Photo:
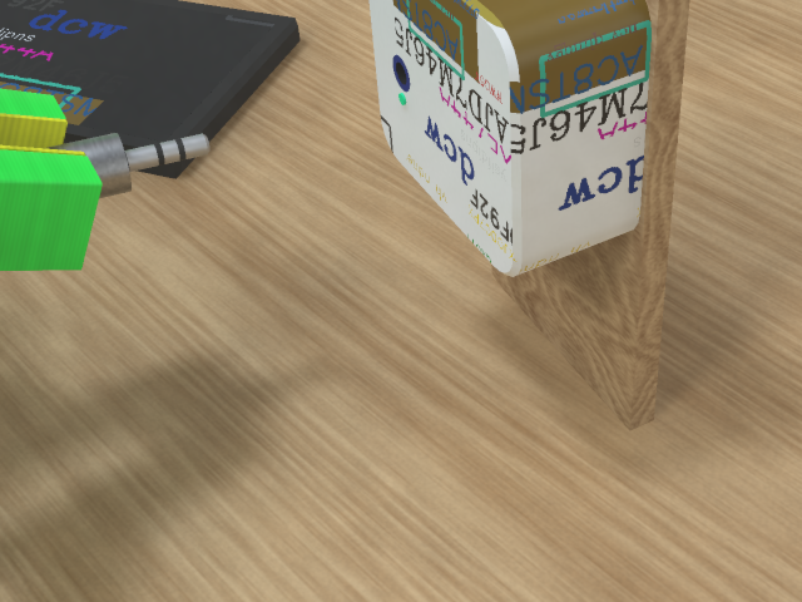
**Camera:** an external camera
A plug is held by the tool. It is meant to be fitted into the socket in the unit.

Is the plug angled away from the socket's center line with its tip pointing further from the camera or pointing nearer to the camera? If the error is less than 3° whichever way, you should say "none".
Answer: none
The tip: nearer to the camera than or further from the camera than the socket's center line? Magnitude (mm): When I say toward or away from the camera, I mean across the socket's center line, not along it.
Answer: further, 15.7 mm
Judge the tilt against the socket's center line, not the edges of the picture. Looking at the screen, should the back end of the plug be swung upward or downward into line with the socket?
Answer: downward
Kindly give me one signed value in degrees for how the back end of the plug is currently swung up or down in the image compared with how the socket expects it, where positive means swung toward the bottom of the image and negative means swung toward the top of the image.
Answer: -6°
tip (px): (207, 143)
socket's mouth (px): (401, 73)
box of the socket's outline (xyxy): [396, 61, 406, 84]
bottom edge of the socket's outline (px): (405, 84)
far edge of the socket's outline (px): (397, 74)
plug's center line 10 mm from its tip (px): (147, 156)
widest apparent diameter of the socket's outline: 24 px
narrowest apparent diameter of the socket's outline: 8 px
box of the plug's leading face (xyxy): [205, 136, 210, 150]
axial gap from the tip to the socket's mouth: 30.1 mm
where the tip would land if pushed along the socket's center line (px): (372, 88)
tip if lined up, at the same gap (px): (224, 131)
